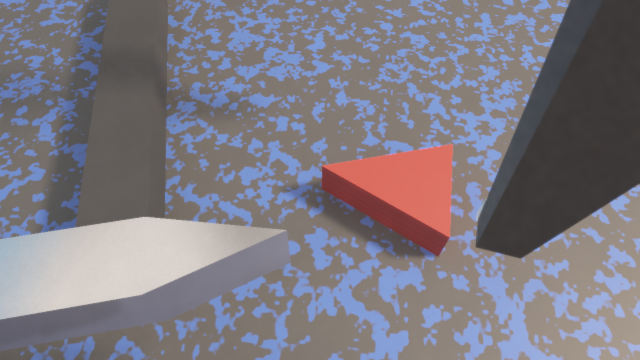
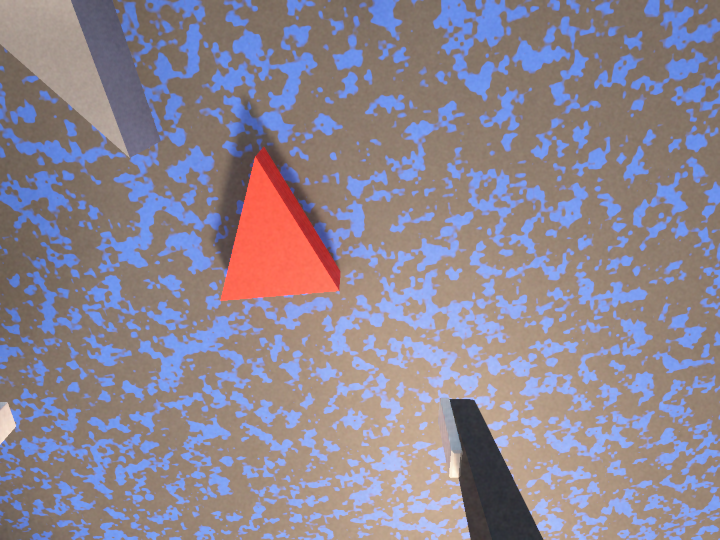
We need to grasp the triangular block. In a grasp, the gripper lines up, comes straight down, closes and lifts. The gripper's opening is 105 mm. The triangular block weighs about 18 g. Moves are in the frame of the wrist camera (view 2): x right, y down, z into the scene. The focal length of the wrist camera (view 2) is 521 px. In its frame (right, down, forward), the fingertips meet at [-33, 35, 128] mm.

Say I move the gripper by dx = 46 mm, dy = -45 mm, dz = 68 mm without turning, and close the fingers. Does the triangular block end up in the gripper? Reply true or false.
false
